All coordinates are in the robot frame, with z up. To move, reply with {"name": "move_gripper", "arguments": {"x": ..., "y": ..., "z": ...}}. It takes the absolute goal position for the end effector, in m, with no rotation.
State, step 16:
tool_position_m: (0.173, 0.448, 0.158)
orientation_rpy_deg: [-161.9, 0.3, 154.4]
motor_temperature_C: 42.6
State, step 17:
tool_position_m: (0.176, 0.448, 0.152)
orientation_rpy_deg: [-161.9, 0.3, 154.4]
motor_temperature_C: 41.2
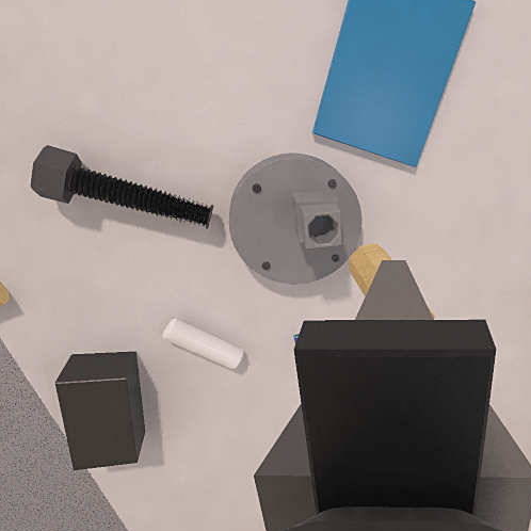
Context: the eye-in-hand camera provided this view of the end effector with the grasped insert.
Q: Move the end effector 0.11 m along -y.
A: {"name": "move_gripper", "arguments": {"x": 0.176, "y": 0.338, "z": 0.152}}
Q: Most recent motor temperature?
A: 41.2 C
